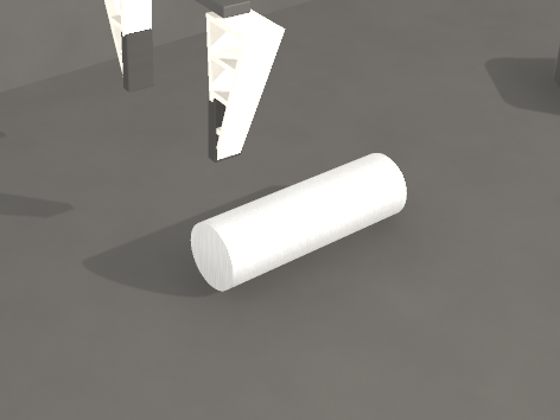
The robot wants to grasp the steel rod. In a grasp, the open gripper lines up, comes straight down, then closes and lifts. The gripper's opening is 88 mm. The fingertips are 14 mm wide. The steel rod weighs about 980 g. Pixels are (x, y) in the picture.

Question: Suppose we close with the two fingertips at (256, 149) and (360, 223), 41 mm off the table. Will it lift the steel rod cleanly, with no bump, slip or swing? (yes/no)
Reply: no
